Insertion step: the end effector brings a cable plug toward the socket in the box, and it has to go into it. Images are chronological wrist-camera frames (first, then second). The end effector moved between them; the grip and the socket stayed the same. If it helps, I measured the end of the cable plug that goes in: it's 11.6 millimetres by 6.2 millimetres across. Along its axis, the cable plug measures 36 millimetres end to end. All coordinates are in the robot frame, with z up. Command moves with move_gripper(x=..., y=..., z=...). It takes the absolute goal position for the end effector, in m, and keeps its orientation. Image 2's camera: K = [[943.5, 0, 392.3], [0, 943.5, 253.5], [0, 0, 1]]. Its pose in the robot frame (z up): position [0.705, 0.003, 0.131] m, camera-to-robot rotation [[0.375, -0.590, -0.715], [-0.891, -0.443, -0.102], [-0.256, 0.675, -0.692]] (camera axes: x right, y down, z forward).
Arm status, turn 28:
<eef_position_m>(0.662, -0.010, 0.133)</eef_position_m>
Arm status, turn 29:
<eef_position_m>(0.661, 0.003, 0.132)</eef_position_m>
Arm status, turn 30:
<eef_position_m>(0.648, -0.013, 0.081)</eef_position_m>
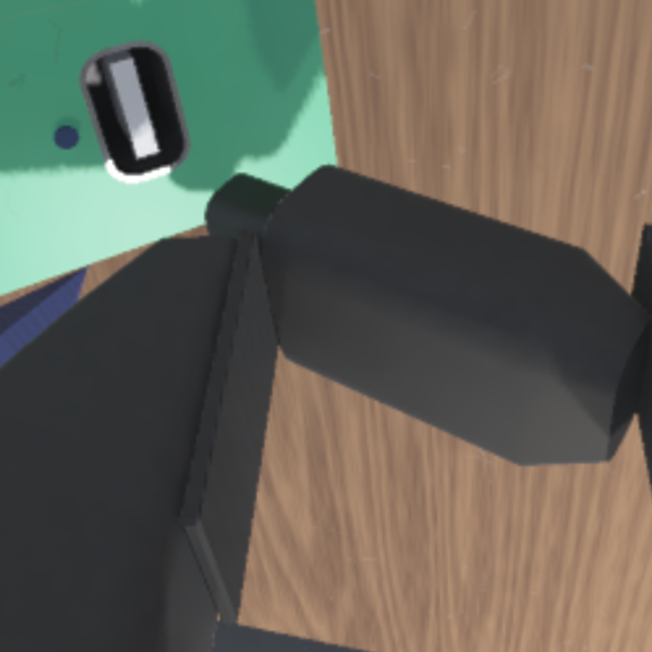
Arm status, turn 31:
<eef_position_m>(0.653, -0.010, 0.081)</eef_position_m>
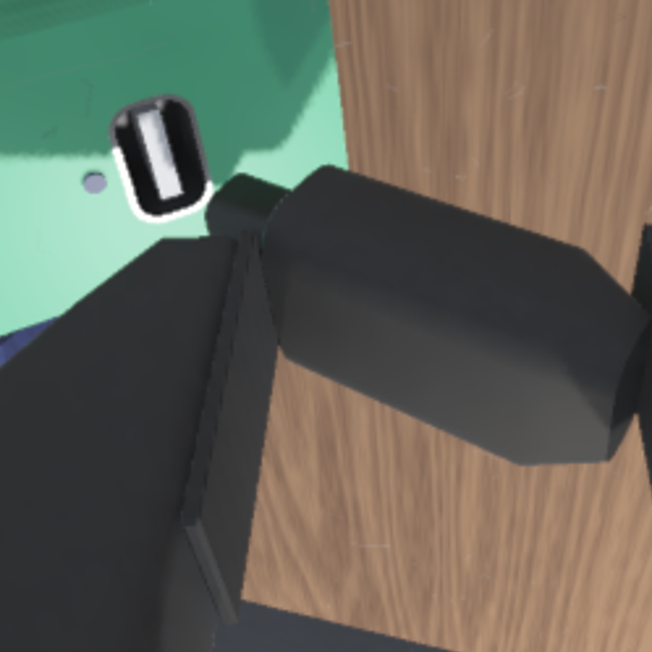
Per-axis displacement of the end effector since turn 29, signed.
(-0.008, -0.013, -0.051)

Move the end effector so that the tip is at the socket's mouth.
move_gripper(x=0.653, y=-0.001, z=0.077)

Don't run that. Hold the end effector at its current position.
move_gripper(x=0.653, y=-0.010, z=0.081)
